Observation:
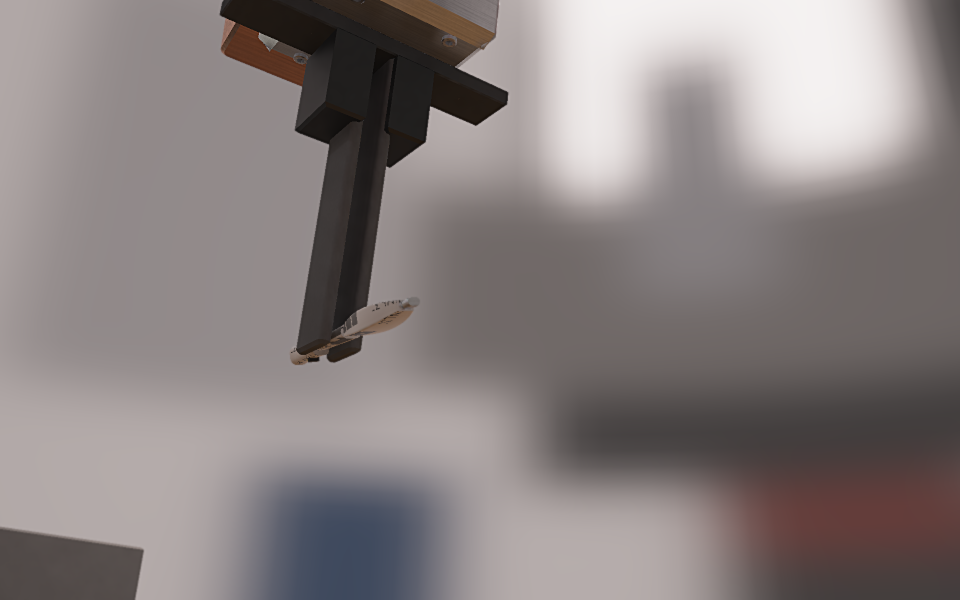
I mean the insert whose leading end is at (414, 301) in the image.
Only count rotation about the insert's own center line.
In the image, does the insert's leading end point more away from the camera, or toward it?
toward

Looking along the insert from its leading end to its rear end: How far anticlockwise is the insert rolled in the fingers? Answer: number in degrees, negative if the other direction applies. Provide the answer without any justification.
17
